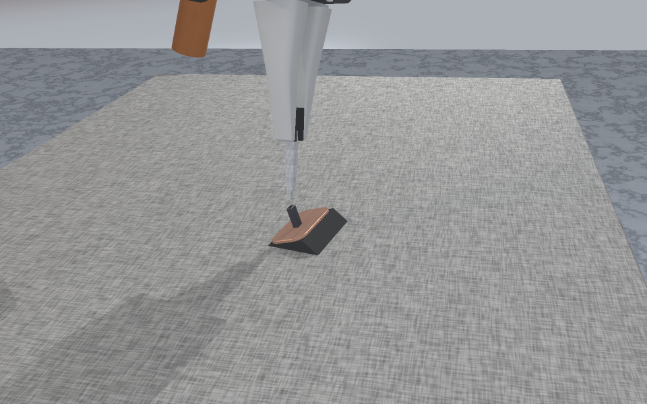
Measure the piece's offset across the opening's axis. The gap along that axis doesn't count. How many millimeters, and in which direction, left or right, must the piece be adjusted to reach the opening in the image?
1.9 mm, left
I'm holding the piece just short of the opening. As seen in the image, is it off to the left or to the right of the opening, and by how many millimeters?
To the right, 1.9 mm
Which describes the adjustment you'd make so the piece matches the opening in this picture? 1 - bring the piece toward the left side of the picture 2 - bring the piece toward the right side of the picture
1
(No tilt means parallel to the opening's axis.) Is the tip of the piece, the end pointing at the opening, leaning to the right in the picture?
No
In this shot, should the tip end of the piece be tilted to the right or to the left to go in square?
It should be tilted to the right.
